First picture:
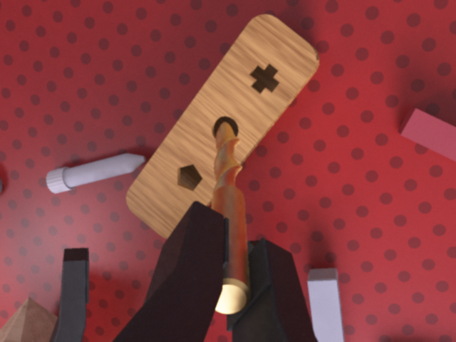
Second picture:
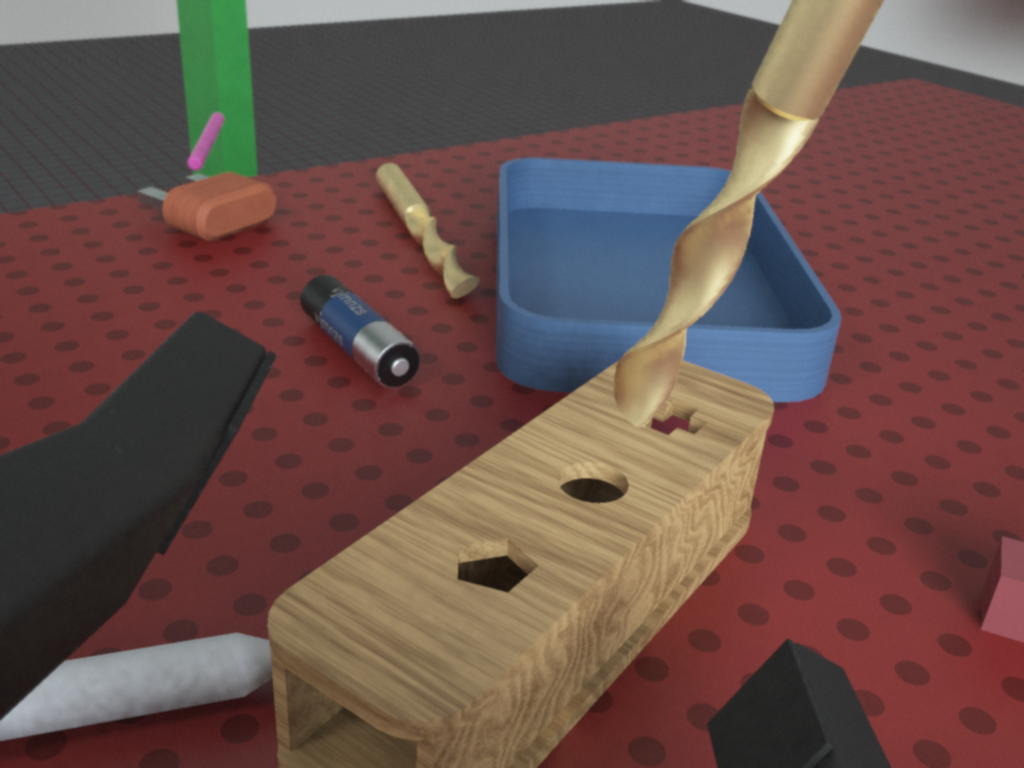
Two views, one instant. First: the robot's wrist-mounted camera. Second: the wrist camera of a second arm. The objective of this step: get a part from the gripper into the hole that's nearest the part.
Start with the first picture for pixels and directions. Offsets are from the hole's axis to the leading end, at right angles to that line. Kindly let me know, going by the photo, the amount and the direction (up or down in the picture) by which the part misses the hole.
Up, 1.0 mm
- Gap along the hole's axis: 16.2 mm
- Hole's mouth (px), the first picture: [225, 130]
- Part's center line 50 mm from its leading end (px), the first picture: [228, 182]
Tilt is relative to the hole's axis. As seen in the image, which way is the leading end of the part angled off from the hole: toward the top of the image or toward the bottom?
top
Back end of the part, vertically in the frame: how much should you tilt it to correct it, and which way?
13°, up
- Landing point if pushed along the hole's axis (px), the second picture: [619, 479]
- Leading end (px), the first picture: [227, 132]
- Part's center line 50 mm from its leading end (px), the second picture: [747, 175]
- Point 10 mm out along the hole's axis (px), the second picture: [598, 437]
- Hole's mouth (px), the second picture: [593, 481]
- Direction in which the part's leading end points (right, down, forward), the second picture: [-0.28, 0.71, 0.65]
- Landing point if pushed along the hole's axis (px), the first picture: [235, 128]
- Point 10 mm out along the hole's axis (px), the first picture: [220, 132]
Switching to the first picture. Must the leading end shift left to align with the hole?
Yes
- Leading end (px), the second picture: [629, 406]
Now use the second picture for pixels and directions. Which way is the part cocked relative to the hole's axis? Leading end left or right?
Left
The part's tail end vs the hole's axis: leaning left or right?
Right
